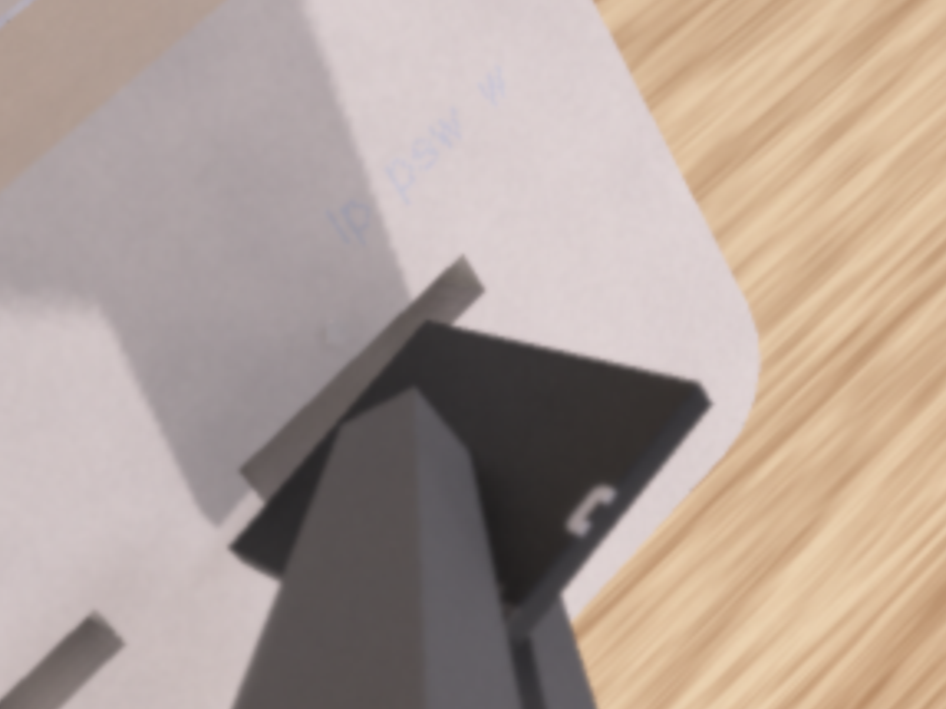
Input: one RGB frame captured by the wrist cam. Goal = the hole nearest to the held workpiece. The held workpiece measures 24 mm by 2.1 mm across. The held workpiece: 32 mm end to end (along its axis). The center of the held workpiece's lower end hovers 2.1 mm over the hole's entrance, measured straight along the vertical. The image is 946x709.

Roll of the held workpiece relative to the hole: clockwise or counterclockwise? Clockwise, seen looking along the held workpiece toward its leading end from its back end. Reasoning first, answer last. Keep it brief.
Across its leading end, its midline runs from [234, 555] to [431, 328]
Matched to the hole, that would run from [226, 546] to [438, 337]
So it's rolled about 5° counterclockwise
Final answer: Counterclockwise
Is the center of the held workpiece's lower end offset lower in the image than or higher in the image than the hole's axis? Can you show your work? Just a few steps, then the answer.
Leading end at [335, 439], hole at [366, 377]
Gap along the axis ≈ 2.1 mm
Pushed straight in, it lands at [321, 434]
Its miss has a component of 68.1 px down in the image
Scale that way ≈ 12.64 px/mm
Offset = 68.1 / 12.64 = 5.4 mm
Final answer: Lower
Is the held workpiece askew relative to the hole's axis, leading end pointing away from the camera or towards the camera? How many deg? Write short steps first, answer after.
If it were straight, the held workpiece would be seen about 33° from end-on
It's seen about 33° from end-on
Its back end leans 33 - 33 = 0°
Final answer: 0°
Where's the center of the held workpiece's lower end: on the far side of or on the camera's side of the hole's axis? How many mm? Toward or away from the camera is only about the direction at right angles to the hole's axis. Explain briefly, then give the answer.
Leading end at [335, 439], hole at [366, 377]
Gap along the axis ≈ 2.1 mm
Pushed straight in, it lands at [321, 434]
Its miss has a component of 25.3 px towards the camera
Scale that way ≈ 10.68 px/mm
Offset = 25.3 / 10.68 = 2.4 mm
Final answer: Camera's side, 2.4 mm
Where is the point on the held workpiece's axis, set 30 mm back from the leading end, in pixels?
[576, 526]
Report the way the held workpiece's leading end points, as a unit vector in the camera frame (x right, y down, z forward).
[-0.56, -0.22, 0.80]
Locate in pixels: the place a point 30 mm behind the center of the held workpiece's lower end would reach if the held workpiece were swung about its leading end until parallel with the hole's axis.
[576, 526]
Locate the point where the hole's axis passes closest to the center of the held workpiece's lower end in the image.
[380, 381]
